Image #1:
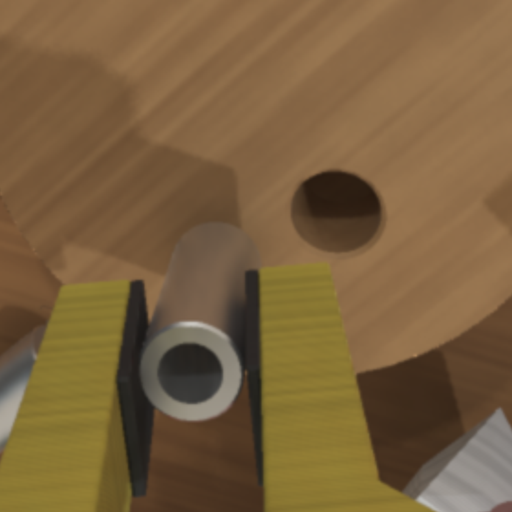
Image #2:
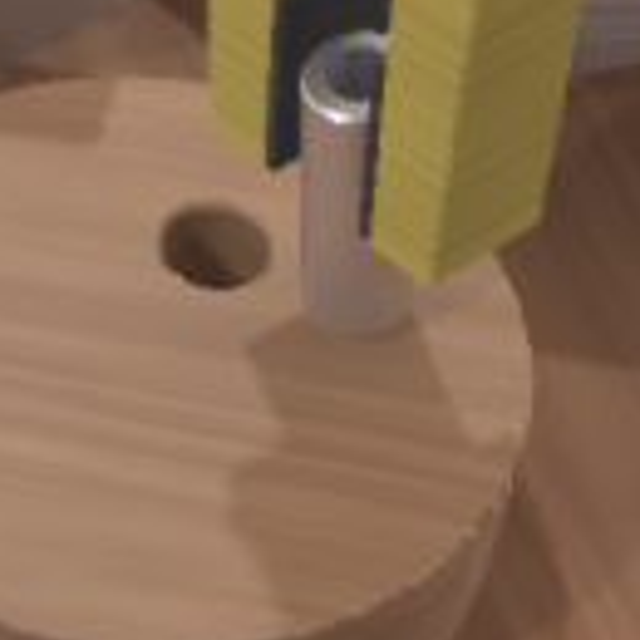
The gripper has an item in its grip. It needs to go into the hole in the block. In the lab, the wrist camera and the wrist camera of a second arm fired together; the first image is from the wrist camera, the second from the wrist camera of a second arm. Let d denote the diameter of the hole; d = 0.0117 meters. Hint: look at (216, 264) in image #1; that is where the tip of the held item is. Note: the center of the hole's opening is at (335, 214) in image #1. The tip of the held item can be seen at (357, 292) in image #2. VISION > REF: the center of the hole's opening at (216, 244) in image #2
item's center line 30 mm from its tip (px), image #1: (190, 373)
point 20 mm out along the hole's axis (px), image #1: (325, 297)
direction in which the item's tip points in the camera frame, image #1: [0.05, -0.19, 0.98]
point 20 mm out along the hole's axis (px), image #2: (239, 99)
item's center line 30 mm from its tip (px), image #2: (362, 75)
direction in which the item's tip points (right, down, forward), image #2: [0.15, 0.53, 0.84]
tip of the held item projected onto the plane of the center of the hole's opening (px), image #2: (352, 312)
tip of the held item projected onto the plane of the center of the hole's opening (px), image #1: (219, 253)
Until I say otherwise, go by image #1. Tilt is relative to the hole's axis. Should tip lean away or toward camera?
toward
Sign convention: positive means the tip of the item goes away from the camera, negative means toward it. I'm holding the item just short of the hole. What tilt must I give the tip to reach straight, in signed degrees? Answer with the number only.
-8
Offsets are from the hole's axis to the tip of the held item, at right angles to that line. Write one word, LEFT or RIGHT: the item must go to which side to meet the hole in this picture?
RIGHT
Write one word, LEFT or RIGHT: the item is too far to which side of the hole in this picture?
LEFT
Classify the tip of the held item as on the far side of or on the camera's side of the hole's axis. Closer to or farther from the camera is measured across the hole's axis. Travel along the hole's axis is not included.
far side
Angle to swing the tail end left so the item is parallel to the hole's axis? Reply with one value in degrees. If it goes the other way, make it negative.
1
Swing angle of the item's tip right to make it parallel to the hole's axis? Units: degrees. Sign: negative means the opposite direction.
1
